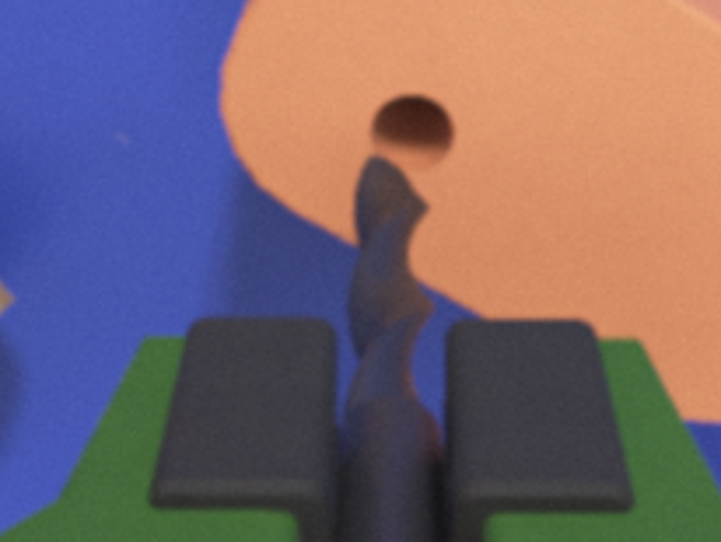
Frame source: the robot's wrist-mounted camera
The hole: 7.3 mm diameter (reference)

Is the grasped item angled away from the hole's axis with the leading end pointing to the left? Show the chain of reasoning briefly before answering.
Leading end at (391,183)
30 mm back along its center line: (390,385)
If it were straight, that would be at (377,383)
The difference has a component of 13.7 px to the right
At about 15.56 px/mm, that's 13.7 / 15.56 = 0.9 mm
Its back end leans asin(0.9 / 30) = 2° that way, so its leading end points to the left
Answer: yes
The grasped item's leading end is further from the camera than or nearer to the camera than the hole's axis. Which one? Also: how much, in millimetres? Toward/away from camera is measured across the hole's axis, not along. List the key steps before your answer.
Leading end at (391,183), hole at (412,133)
Gap along the axis ≈ 7.2 mm
Pushed straight in, it lands at (394,147)
Its miss has a component of 14.8 px further from the camera
Scale that way ≈ 10.67 px/mm
Offset = 14.8 / 10.67 = 1.4 mm
Answer: further, 1.4 mm
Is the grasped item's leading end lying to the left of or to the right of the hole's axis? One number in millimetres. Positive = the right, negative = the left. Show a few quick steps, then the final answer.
Leading end at (391,183), hole at (412,133)
Gap along the axis ≈ 7.2 mm
Pushed straight in, it lands at (394,147)
Its miss has a component of 17.0 px to the left
Scale that way ≈ 11.61 px/mm
Offset = 17.0 / 11.61 = 1.5 mm
Answer: -1.5
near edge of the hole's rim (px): (414,94)
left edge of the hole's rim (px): (369,131)
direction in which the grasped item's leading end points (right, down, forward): [0.02, -0.50, 0.87]
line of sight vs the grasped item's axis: 26°
